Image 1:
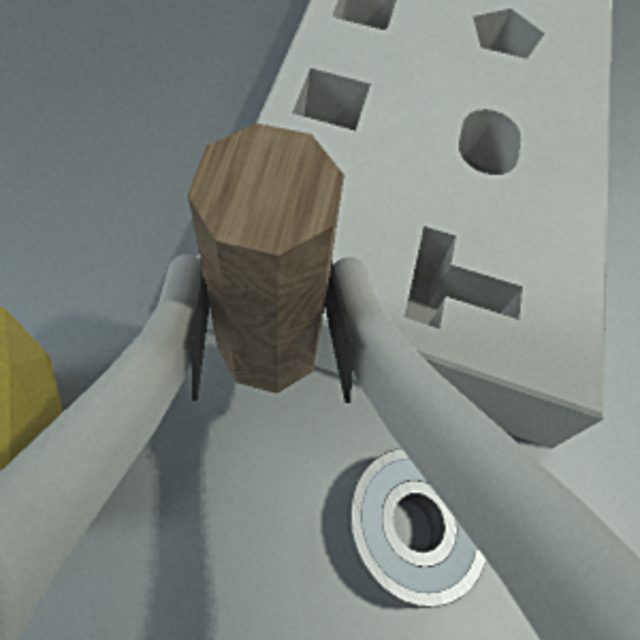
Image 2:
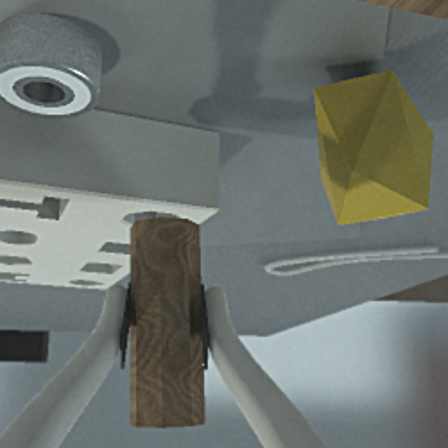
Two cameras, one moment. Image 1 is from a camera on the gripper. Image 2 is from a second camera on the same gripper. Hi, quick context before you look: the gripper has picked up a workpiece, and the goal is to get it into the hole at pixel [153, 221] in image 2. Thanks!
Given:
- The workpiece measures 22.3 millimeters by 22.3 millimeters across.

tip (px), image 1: [269, 340]
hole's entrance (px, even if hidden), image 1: [284, 228]
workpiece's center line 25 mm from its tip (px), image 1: [268, 294]
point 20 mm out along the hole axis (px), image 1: [289, 191]
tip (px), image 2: [164, 226]
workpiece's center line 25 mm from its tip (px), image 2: [165, 298]
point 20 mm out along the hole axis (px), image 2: [151, 268]
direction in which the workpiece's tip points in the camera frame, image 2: [-0.02, -0.97, 0.22]
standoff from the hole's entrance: 12.7 mm
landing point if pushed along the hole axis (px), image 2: [165, 191]
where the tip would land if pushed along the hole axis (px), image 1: [267, 357]

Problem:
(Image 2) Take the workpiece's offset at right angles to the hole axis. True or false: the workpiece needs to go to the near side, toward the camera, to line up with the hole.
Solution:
False

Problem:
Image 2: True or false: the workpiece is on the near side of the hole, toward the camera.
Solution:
True

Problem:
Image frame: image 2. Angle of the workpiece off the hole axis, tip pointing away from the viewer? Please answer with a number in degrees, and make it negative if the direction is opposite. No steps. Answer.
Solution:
-1

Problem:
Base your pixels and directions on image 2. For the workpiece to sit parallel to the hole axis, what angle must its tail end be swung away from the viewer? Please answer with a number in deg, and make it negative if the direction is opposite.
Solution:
-1

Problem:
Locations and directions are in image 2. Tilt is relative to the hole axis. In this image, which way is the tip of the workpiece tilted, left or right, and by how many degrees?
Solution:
Left, 2 degrees

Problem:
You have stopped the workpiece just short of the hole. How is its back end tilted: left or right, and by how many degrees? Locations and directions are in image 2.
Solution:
Right, 2°

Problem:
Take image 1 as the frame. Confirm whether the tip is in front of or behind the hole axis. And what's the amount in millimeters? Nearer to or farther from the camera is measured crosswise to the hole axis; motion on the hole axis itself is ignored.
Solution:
36.1 mm in front
